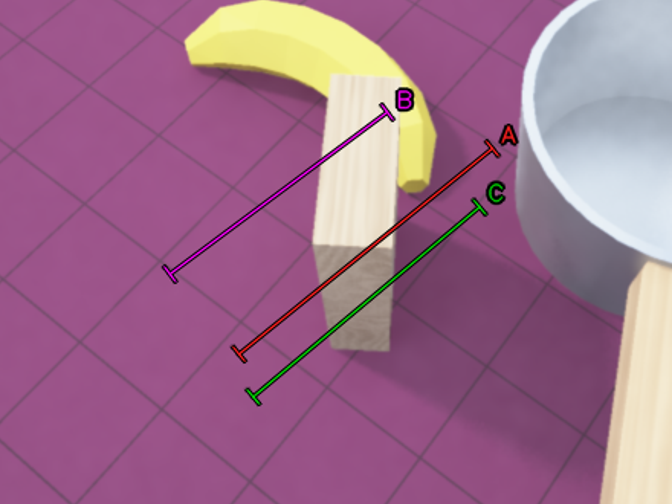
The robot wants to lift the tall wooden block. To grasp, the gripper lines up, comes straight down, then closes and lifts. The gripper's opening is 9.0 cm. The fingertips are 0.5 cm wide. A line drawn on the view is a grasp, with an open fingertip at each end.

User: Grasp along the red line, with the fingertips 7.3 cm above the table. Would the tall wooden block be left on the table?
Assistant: Yes
